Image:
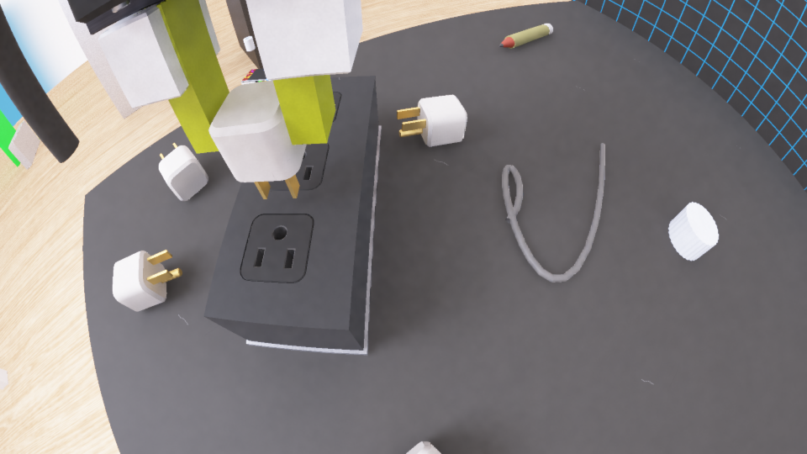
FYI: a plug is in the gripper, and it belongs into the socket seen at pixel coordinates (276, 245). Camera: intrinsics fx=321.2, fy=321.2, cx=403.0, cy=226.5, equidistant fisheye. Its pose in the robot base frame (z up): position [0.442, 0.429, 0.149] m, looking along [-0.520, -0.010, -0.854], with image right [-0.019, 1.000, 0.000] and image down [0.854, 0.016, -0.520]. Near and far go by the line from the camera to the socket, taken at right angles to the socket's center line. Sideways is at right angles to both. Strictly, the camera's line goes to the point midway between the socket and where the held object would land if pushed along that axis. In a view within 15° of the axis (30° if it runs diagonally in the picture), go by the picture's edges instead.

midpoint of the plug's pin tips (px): (284, 182)
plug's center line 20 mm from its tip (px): (269, 147)
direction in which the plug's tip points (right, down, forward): [0.00, 0.52, 0.85]
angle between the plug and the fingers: 3°
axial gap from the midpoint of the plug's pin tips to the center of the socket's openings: 8.7 mm
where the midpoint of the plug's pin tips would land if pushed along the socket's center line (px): (290, 195)
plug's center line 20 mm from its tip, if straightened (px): (269, 147)
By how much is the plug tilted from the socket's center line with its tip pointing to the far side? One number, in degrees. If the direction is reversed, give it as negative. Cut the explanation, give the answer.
0
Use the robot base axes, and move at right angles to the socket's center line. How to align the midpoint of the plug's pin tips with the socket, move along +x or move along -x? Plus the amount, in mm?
24.1 mm +x
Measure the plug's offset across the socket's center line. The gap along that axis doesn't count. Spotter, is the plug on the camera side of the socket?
No
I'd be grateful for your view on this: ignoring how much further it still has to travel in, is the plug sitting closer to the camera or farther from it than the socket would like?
farther
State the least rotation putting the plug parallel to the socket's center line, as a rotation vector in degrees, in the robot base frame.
[0, 0, 0]
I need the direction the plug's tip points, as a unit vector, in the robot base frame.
[0.00, 0.00, -1.00]
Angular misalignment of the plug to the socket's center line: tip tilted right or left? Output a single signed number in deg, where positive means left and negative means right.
0
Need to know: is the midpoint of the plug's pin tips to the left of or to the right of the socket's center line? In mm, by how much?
15.1 mm right
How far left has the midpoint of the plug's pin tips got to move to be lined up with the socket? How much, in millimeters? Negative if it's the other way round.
15.1
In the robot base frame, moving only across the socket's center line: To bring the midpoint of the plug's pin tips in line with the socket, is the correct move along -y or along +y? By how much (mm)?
0.7 mm -y
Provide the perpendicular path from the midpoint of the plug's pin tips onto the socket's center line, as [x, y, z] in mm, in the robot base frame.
[24.1, -0.7, 0.0]
